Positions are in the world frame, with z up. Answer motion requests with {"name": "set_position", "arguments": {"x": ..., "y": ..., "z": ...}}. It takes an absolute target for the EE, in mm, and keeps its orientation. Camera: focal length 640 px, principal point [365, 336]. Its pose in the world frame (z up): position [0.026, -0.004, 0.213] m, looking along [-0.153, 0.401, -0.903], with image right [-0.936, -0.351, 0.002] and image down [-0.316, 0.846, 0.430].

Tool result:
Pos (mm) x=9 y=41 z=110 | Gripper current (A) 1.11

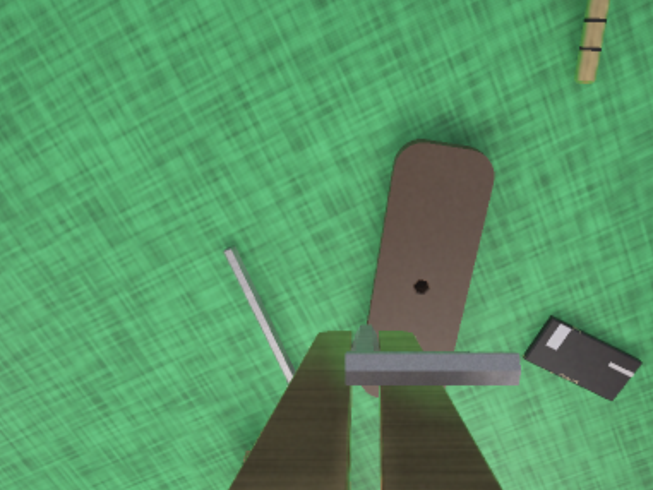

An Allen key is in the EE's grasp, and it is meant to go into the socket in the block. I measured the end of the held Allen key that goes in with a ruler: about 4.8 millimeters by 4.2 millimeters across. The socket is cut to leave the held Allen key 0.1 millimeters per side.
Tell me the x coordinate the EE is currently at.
9 mm
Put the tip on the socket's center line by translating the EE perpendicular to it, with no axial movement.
{"name": "set_position", "arguments": {"x": -16, "y": 52, "z": 110}}
